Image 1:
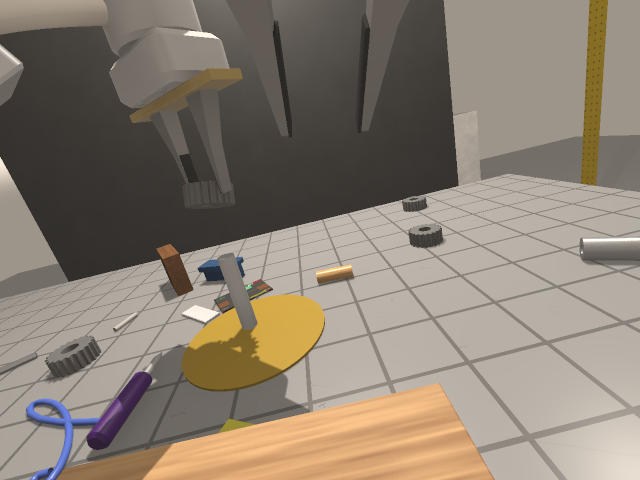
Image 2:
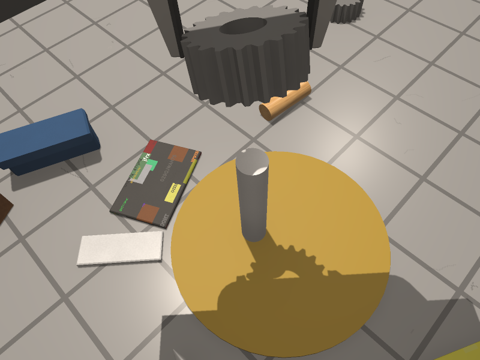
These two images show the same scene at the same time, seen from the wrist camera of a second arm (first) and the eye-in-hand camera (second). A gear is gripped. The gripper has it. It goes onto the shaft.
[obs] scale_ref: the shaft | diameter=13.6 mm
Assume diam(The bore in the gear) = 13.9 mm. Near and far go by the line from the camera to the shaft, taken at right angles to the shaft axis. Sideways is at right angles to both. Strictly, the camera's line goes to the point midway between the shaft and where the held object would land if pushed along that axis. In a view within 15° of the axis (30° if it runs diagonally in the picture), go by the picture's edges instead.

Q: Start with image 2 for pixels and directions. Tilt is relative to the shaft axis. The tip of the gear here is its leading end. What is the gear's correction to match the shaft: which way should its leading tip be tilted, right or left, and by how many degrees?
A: Left, 6.4 degrees
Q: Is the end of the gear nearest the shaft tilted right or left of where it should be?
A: right
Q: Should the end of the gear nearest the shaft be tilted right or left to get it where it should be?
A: left
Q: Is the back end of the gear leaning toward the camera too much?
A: No
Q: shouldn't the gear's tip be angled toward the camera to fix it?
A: no
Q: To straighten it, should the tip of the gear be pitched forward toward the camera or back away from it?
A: The tip should be pitched back away from the camera.
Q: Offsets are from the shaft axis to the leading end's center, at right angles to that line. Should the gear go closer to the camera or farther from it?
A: Closer
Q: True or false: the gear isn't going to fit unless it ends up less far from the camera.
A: True
